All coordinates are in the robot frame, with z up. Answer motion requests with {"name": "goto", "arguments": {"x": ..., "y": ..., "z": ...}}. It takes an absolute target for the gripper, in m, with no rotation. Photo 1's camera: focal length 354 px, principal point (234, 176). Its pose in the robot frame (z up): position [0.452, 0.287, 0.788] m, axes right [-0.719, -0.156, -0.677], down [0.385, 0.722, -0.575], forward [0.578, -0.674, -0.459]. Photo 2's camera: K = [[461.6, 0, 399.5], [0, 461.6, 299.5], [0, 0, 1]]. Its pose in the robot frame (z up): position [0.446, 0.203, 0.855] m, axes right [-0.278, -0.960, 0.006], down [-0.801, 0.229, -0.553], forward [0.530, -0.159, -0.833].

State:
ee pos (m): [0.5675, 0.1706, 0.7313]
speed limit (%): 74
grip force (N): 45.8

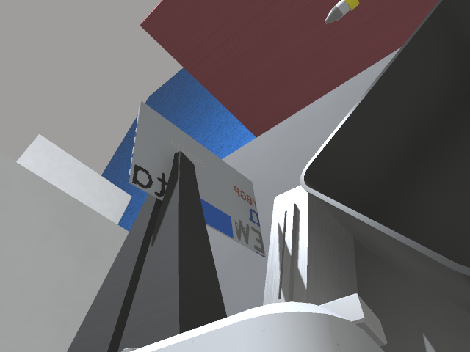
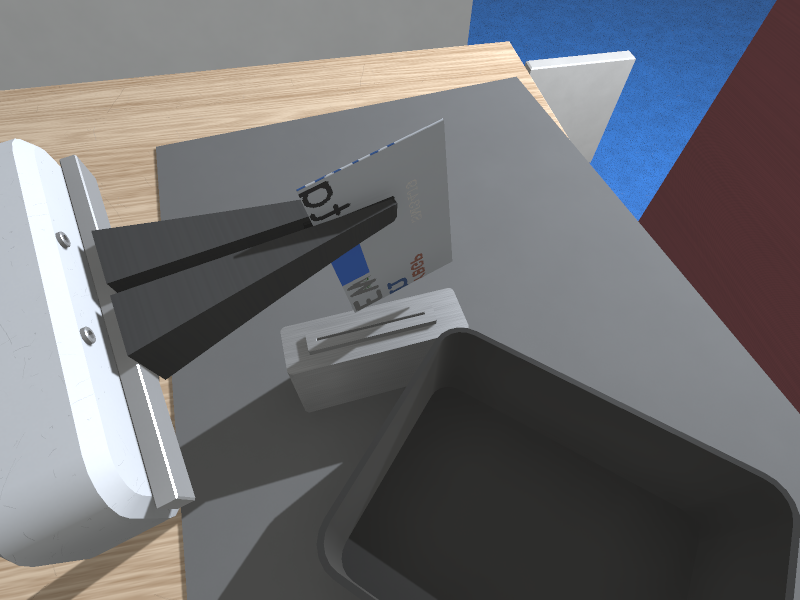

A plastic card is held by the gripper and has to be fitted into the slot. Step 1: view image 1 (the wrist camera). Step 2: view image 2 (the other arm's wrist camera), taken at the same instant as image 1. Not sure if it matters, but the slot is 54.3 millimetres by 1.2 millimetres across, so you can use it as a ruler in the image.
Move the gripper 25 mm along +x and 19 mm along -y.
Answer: {"name": "goto", "arguments": {"x": 0.5925, "y": 0.1516, "z": 0.7313}}

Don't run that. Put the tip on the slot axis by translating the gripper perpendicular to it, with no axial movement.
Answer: {"name": "goto", "arguments": {"x": 0.5574, "y": 0.1900, "z": 0.7313}}
